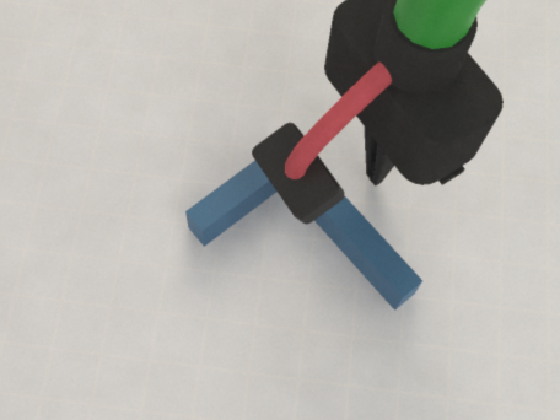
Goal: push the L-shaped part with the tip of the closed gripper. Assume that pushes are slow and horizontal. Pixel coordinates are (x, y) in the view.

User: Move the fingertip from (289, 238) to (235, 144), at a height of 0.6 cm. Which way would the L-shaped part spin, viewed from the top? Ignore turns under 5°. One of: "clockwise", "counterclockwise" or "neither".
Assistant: clockwise
